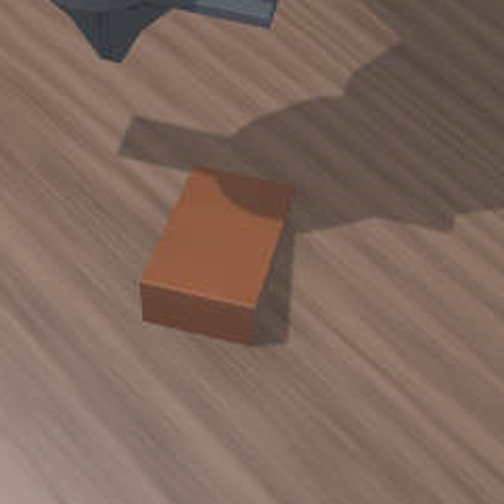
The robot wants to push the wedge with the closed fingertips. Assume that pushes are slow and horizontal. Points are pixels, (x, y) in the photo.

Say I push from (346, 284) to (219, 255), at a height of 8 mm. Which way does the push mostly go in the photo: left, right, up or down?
left

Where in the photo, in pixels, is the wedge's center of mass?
(215, 262)

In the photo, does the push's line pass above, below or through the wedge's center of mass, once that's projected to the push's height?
Above it

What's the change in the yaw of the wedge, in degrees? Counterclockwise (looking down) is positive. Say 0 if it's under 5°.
14
